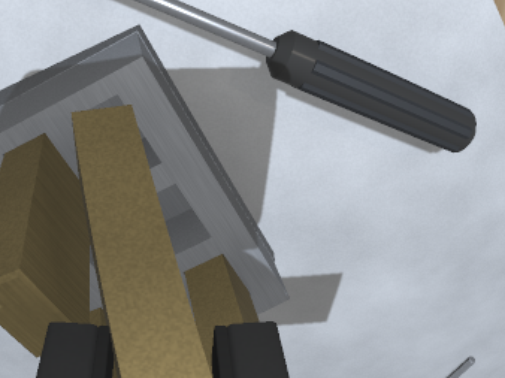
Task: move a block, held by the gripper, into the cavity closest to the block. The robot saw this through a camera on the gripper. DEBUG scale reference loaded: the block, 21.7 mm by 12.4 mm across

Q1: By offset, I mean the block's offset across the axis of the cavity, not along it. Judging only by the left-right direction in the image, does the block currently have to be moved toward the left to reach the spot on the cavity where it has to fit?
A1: No
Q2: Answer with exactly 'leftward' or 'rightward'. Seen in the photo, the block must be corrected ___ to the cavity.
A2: rightward
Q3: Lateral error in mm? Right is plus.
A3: -3.4 mm
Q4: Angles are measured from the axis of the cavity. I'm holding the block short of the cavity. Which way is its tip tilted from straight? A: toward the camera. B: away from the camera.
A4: A
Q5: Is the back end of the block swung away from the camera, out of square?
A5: Yes
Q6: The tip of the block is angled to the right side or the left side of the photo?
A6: It is angled to the left side.
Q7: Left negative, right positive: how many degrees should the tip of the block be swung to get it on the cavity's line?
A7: 8°
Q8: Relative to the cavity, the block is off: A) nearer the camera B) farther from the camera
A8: A
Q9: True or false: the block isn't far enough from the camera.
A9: True
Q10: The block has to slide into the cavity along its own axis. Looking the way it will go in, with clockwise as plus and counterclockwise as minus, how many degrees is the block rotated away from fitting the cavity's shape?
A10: +27°
